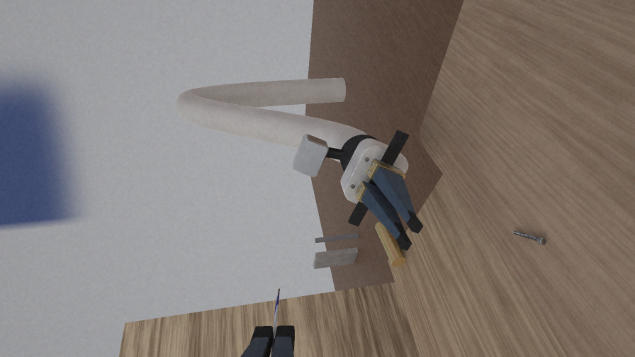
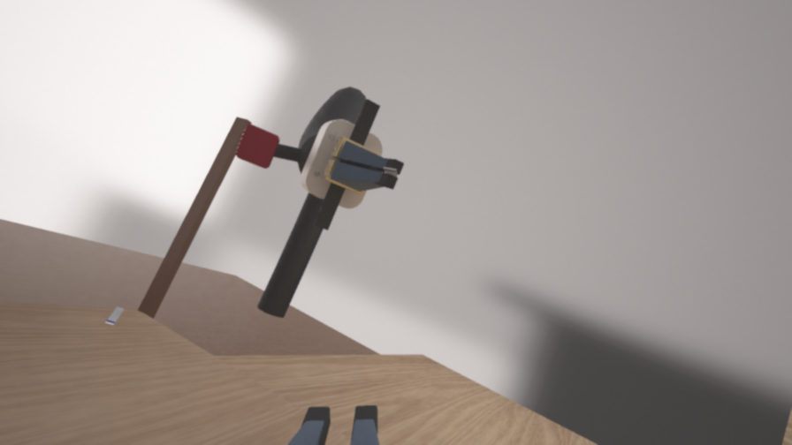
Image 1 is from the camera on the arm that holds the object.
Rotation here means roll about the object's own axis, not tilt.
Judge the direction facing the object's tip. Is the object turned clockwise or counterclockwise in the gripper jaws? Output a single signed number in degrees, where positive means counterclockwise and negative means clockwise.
13
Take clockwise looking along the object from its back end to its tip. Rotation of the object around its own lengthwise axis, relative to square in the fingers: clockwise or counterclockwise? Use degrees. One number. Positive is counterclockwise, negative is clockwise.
-13
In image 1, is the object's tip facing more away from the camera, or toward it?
away
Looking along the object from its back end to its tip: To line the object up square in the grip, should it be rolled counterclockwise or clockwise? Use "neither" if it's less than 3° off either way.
counterclockwise
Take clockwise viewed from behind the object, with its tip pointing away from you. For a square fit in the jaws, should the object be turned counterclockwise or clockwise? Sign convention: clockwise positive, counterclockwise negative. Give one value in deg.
-13
